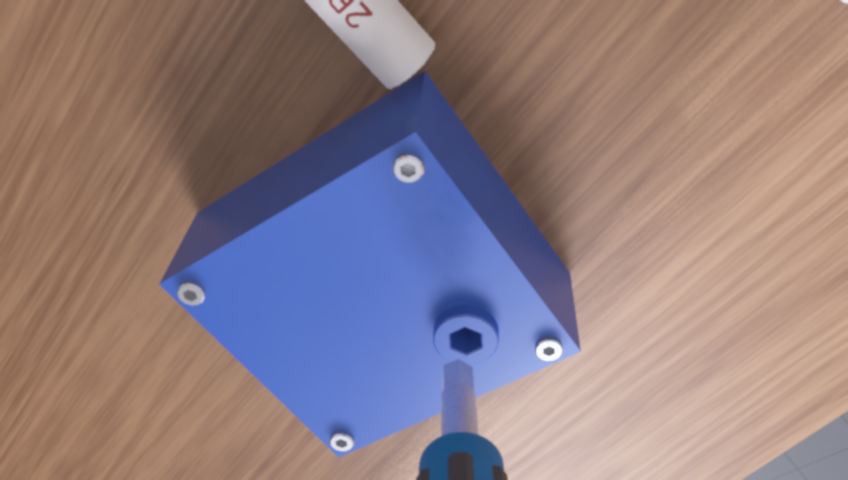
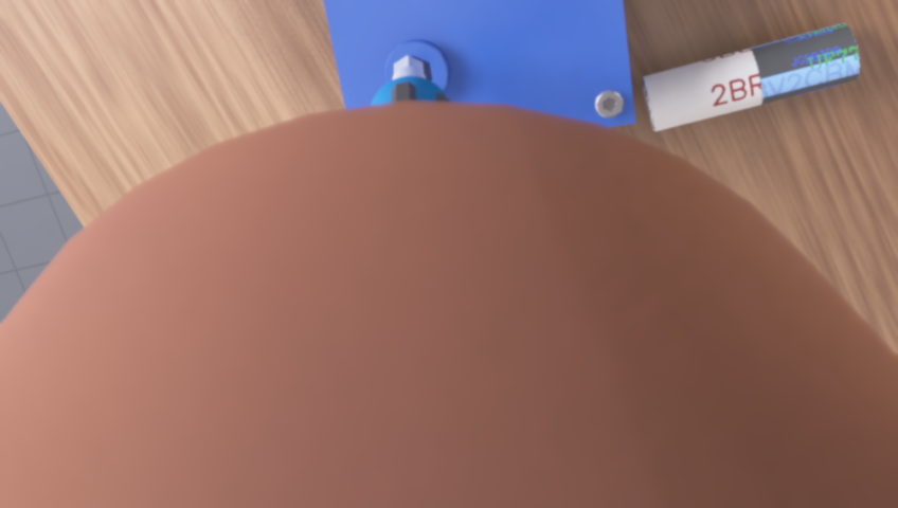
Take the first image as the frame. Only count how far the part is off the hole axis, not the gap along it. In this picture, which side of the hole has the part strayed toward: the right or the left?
It has strayed toward the left.

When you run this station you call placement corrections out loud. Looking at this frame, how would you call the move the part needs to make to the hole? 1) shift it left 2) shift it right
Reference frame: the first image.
2

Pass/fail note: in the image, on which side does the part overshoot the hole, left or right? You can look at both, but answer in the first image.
Left

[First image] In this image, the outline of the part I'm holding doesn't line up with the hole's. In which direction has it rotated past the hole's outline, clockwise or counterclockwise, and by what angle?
Clockwise, 8°.

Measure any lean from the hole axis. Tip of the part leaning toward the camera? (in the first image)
No

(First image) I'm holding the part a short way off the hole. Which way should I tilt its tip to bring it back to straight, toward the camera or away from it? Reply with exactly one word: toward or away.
toward

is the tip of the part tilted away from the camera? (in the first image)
yes

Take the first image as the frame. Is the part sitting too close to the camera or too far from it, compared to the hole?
Too far

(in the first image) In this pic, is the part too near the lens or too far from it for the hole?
Too far

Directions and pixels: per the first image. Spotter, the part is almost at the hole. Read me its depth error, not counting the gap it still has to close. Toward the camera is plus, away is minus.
-1 mm

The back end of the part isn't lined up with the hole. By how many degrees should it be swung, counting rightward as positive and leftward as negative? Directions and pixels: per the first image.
-3°

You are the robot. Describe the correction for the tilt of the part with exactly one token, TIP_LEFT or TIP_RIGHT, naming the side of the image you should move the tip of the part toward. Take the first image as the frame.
TIP_RIGHT
